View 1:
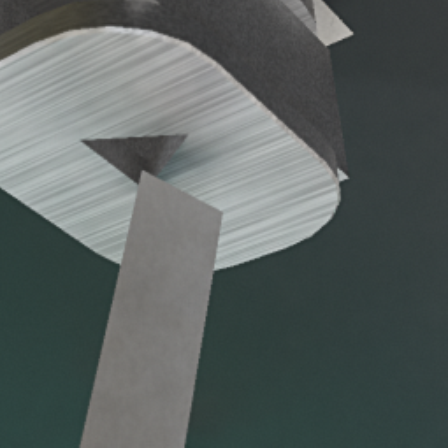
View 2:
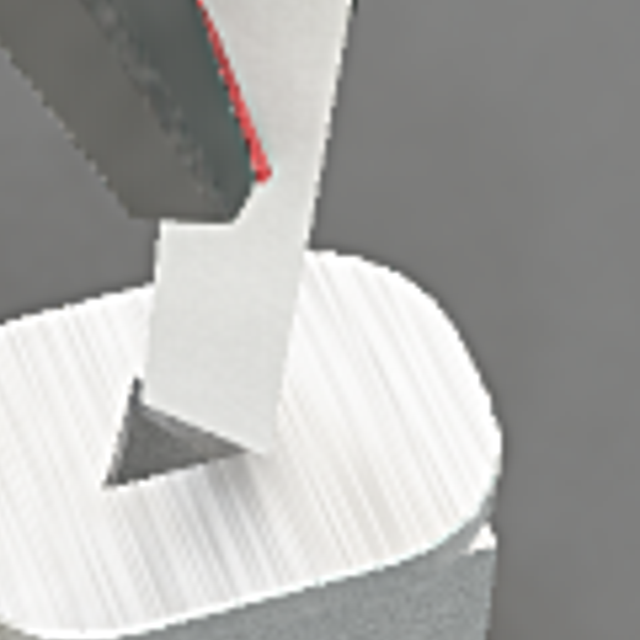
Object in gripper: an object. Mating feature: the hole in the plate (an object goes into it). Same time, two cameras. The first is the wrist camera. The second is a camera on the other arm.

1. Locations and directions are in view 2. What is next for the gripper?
Swing the object's tail end 3.3 degrees left and 12.5 degrees farther from the camera, pivoting on its tip. Turn it 42.3 degrees counterclockwise, as seen from its tail end. Shift the object 5 mm left and 2 mm closer to the camera. Then guide it straight in.
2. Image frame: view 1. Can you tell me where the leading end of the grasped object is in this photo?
(166, 198)
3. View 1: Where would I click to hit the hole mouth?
(138, 155)
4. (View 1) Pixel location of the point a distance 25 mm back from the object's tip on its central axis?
(120, 424)
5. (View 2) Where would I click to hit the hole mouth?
(161, 438)
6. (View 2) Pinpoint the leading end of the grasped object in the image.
(221, 396)
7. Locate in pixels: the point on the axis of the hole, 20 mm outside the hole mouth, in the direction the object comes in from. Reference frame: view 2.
(162, 273)
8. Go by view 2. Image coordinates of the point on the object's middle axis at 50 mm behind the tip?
(272, 58)
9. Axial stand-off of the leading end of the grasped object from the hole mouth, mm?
3 mm
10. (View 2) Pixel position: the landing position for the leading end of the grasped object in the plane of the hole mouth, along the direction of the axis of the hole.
(220, 421)
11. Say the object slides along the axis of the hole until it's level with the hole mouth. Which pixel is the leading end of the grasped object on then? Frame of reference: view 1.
(166, 176)
